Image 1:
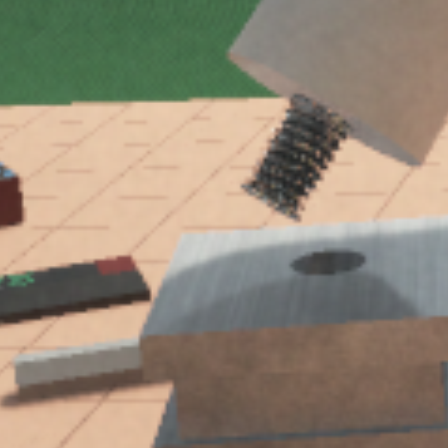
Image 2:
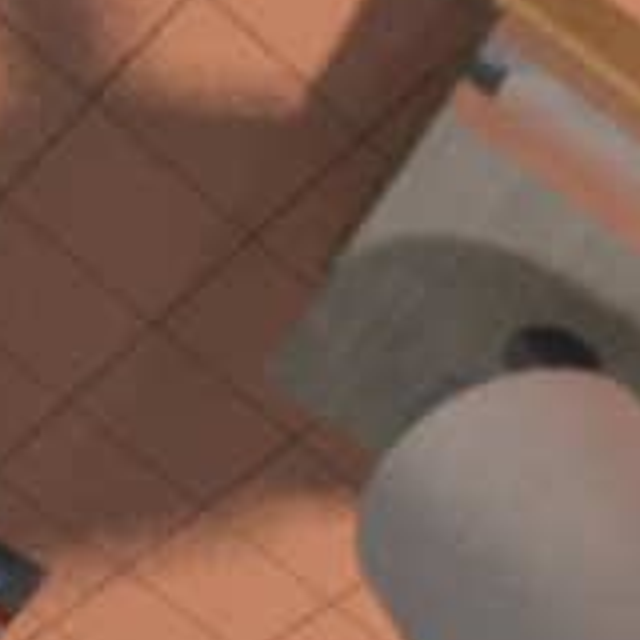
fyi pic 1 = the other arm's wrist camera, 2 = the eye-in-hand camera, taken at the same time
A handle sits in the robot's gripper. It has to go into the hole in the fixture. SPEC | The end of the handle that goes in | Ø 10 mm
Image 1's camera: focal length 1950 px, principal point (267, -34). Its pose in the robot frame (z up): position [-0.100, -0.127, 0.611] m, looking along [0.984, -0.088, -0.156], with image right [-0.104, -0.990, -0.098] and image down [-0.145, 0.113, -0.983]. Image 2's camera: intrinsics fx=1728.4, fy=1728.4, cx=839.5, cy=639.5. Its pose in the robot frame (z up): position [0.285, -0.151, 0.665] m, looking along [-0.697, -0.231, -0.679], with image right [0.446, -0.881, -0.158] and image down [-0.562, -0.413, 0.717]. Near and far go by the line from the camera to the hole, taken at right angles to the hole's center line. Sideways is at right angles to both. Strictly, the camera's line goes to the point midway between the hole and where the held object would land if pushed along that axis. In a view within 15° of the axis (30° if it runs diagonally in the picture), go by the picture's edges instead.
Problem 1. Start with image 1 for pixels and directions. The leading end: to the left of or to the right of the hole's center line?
left
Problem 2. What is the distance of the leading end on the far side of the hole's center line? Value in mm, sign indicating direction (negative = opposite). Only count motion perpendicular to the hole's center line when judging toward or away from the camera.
-2.7
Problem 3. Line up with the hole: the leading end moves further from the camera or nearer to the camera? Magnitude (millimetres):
further, 2.7 mm
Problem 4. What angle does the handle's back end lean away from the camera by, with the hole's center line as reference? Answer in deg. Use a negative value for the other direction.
19
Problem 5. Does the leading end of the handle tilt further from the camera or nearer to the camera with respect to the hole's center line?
nearer
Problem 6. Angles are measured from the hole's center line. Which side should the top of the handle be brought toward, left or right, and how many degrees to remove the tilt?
Left, 36°
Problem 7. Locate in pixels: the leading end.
(269, 205)
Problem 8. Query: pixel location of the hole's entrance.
(328, 262)
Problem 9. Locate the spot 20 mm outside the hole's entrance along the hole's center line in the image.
(314, 123)
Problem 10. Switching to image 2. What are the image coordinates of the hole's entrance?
(553, 367)
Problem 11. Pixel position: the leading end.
(449, 406)
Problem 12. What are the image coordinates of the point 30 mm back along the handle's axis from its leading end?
(578, 606)
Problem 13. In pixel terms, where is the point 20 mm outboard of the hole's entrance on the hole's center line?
(496, 493)
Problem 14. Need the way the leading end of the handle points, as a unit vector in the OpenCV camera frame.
[-0.51, -0.68, 0.53]
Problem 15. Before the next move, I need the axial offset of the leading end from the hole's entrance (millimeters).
9.9 mm
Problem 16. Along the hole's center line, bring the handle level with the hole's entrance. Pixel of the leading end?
(479, 347)
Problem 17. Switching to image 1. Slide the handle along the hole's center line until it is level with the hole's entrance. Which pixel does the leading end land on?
(276, 273)
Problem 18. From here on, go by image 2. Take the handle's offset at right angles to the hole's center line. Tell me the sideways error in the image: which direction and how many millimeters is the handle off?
Left, 7.6 mm
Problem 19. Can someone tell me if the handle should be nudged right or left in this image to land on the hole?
It should be nudged right.
